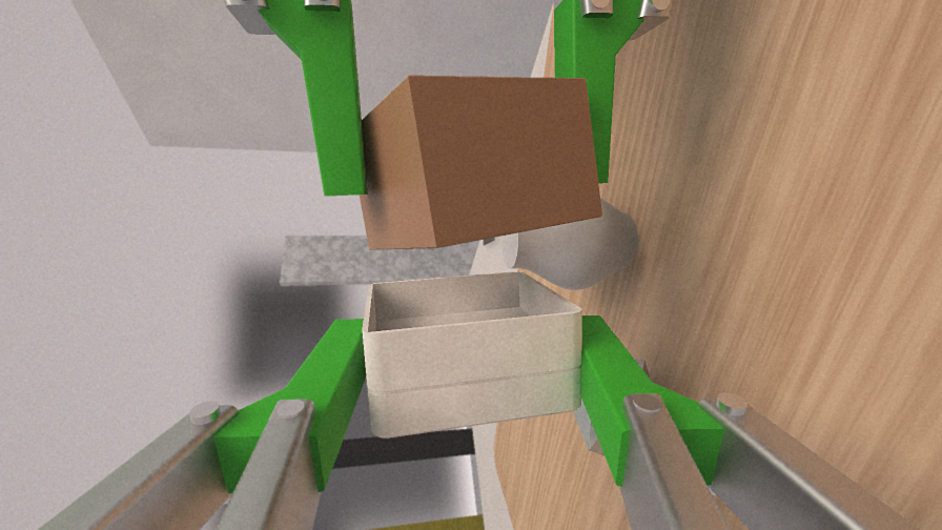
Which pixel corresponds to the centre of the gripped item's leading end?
(477, 234)
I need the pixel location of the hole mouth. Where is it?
(460, 295)
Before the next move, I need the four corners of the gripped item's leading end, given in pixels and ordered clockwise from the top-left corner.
(369, 250), (500, 226), (602, 216), (436, 248)
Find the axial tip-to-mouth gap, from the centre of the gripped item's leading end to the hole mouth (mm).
16
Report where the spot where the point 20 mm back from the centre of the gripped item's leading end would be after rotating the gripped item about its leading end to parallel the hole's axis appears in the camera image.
(473, 153)
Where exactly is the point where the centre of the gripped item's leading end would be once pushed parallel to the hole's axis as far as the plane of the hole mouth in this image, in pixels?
(479, 297)
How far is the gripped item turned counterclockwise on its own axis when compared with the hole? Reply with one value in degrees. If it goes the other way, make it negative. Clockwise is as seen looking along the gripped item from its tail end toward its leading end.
19
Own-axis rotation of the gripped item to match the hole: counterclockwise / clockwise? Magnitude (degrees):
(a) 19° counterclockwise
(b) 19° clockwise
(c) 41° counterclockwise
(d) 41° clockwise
b
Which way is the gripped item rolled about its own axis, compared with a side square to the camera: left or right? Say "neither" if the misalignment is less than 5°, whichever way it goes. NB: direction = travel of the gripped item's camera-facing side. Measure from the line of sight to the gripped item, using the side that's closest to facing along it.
Right
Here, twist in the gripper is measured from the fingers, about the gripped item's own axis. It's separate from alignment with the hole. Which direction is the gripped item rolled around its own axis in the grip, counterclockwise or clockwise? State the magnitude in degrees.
19° counterclockwise
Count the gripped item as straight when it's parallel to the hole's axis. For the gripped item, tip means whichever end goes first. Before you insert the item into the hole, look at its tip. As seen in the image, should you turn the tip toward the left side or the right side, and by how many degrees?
The left side, 6 degrees
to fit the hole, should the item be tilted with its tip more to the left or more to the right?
left
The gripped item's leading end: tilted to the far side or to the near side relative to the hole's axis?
Near side
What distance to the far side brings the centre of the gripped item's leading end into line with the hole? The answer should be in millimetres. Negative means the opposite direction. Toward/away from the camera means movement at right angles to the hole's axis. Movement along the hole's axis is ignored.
3
